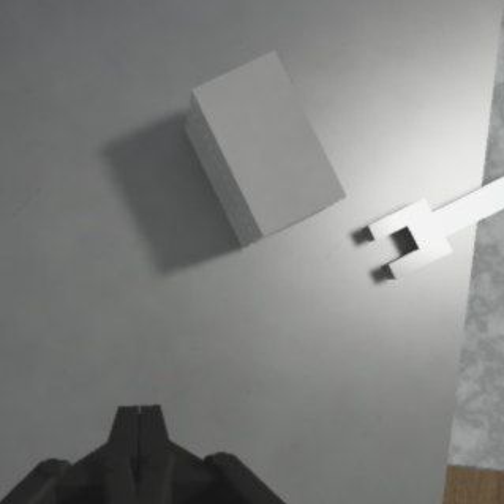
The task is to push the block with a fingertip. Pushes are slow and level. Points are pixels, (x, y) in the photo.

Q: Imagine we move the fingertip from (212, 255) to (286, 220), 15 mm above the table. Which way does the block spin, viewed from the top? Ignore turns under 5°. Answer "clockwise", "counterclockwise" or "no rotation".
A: counterclockwise
